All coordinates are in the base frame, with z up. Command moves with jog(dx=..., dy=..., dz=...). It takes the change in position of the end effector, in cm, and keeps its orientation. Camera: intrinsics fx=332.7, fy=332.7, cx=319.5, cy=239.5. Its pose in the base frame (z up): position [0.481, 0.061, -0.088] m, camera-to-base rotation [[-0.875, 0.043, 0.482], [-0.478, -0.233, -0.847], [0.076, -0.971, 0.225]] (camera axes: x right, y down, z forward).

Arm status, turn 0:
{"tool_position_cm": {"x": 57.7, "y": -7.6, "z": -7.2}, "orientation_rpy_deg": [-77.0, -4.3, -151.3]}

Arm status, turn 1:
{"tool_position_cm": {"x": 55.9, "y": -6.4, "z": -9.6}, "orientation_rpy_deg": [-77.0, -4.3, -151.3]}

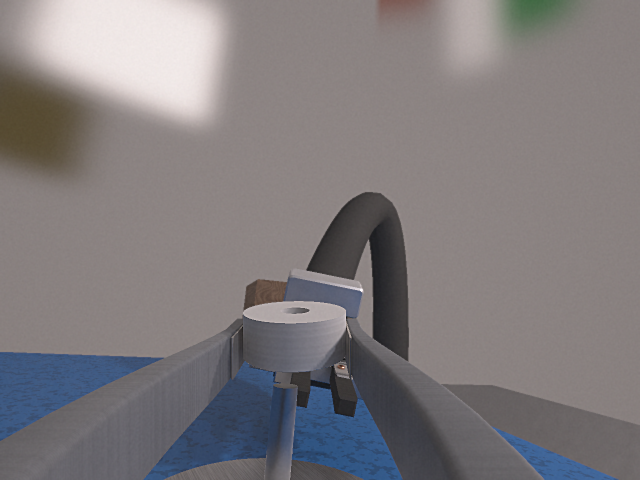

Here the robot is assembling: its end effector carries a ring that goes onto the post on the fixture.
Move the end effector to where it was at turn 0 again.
jog(dx=1.8, dy=-1.2, dz=2.4)
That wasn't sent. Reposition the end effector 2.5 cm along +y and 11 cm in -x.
jog(dx=-11.0, dy=2.5, dz=0.0)
